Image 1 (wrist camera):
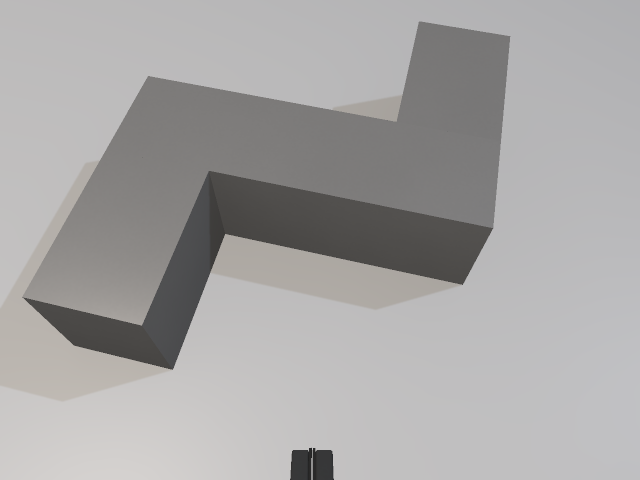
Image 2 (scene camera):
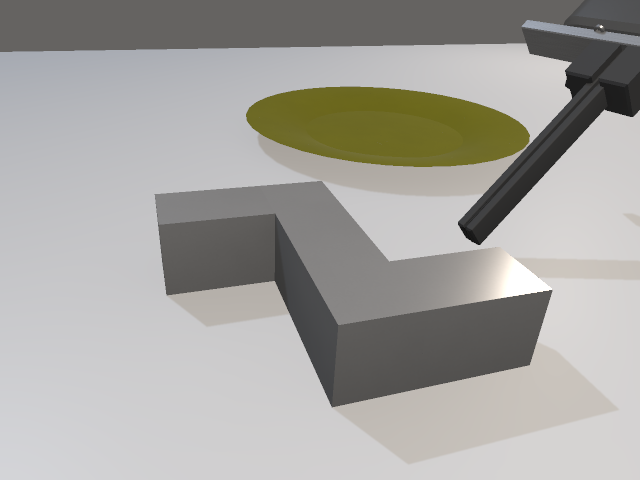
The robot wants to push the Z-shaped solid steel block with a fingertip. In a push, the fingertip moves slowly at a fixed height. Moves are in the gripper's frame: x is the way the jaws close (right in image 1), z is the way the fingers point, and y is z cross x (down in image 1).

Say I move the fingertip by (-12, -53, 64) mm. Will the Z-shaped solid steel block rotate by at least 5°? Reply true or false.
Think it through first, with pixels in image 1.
The push goes from (312, 470) to (274, 168).
In image 1, it goes mostly up.
The center of mass is at (306, 180). Projected to the push's height, it's at (306, 188).
The push's line passes left of the center of mass.
Pushing up, left of the center of mass, turns it clockwise.
Answer: true
